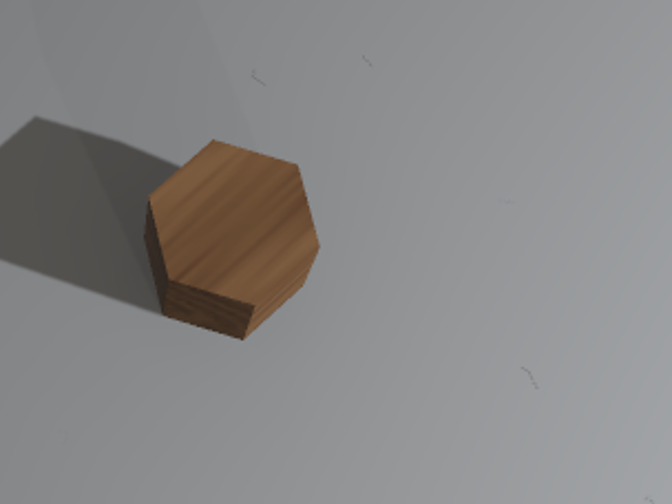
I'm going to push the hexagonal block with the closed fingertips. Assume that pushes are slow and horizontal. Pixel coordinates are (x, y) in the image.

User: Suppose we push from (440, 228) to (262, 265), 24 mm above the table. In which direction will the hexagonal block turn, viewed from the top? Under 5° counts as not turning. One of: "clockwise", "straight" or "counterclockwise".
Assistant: clockwise
